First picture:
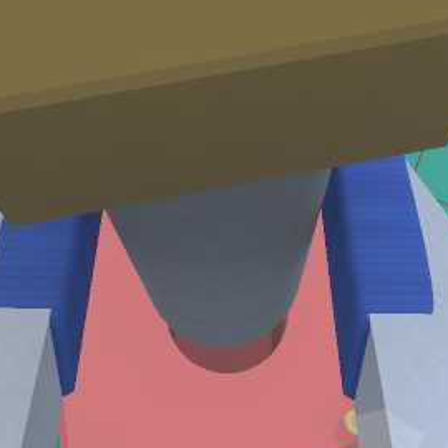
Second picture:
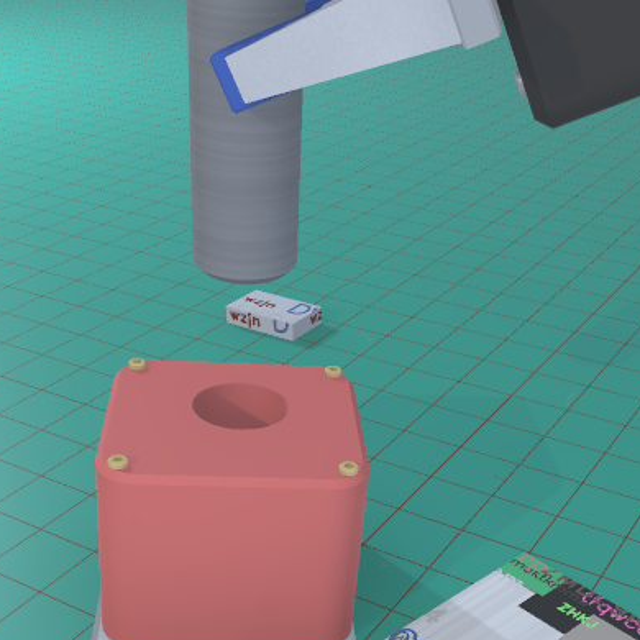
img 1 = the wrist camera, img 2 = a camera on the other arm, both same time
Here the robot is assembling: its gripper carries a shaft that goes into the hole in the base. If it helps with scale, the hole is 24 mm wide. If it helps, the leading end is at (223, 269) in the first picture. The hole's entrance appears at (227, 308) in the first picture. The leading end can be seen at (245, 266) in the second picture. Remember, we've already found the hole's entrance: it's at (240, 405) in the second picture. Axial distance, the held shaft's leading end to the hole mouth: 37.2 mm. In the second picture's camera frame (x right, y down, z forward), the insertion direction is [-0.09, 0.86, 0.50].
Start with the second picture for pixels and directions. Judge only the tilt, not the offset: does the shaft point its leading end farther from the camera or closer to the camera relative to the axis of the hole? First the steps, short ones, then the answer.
Leading end at (245, 266)
50 mm back along its center line: (246, 39)
If it were straight, that would be at (253, 38)
The difference has a component of 1.5 px closer to the camera
At about 0.87 px/mm, that's 1.5 / 0.87 = 1.7 mm
Its tail end leans asin(1.7 / 50) = 2° that way, so its leading end points farther from the camera
=> farther
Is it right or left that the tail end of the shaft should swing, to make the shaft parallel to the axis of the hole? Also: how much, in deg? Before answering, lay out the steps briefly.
Leading end at (245, 266)
50 mm back along its center line: (246, 39)
If it were straight, that would be at (253, 38)
The difference has a component of 7.5 px left
At about 4.89 px/mm, that's 7.5 / 4.89 = 1.5 mm
Its tail end leans asin(1.5 / 50) = 2° that way, so its leading end points right
=> right, 2 deg
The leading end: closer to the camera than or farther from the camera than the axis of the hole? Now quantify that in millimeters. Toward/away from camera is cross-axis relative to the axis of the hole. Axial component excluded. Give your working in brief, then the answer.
Leading end at (245, 266), hole at (240, 405)
Gap along the axis ≈ 37.2 mm
Pushed straight in, it lands at (239, 408)
Its miss has a component of 2.7 px closer to the camera
Scale that way ≈ 1.93 px/mm
Offset = 2.7 / 1.93 = 1.4 mm
=> closer, 1.4 mm
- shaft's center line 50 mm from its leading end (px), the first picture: (212, 155)
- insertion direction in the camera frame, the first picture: [-0.03, 0.41, 0.91]
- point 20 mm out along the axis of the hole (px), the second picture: (243, 332)
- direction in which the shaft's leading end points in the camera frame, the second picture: [-0.06, 0.84, 0.54]
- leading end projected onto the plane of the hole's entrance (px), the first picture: (220, 309)
